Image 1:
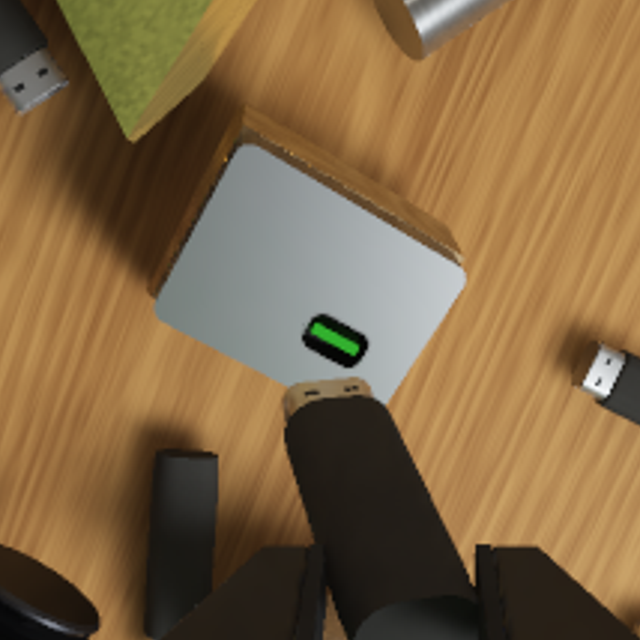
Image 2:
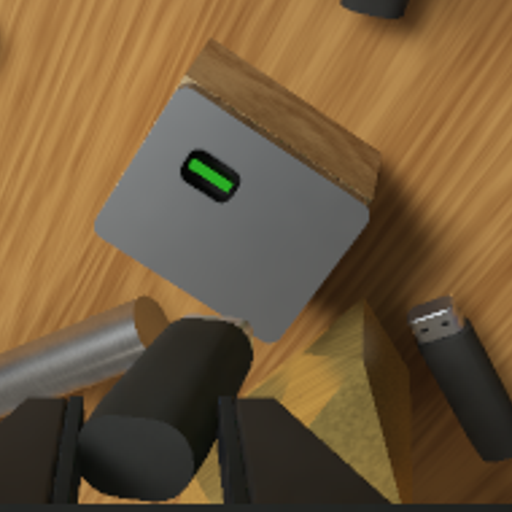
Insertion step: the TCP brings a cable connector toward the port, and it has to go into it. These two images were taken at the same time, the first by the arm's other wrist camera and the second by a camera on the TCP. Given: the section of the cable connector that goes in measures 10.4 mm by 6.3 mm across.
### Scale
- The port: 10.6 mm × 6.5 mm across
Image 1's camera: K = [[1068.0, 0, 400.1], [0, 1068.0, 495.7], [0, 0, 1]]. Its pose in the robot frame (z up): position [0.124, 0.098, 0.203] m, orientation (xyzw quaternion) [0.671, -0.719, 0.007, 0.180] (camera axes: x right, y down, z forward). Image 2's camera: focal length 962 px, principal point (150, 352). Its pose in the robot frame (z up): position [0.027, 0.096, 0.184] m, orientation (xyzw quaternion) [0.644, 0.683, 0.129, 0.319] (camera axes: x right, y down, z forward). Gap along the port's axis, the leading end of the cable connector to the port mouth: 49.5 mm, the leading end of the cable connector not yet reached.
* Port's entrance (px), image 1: (335, 341)
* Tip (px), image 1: (327, 402)
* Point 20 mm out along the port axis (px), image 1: (343, 391)
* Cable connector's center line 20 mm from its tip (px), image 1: (364, 496)
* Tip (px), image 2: (214, 338)
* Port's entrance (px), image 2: (210, 176)
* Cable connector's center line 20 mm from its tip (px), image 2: (183, 385)
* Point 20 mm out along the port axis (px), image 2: (203, 201)
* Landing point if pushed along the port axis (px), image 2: (228, 241)
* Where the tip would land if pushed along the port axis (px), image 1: (310, 271)
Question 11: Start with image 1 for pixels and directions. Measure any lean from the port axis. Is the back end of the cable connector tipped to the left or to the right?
right
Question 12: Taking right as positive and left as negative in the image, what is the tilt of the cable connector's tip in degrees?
-7°
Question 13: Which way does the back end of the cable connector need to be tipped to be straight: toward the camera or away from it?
The back end needs to be tipped toward the camera.
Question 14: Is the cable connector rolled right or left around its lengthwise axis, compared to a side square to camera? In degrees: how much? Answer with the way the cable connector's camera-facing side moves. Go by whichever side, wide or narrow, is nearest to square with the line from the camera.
18° right
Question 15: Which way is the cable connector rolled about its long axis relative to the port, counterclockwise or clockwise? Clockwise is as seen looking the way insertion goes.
Counterclockwise
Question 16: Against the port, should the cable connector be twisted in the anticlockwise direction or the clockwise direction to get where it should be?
clockwise
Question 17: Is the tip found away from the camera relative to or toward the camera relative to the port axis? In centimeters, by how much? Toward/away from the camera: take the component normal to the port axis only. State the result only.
1.20 cm toward
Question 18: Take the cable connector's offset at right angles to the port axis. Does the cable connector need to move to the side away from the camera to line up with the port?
Yes
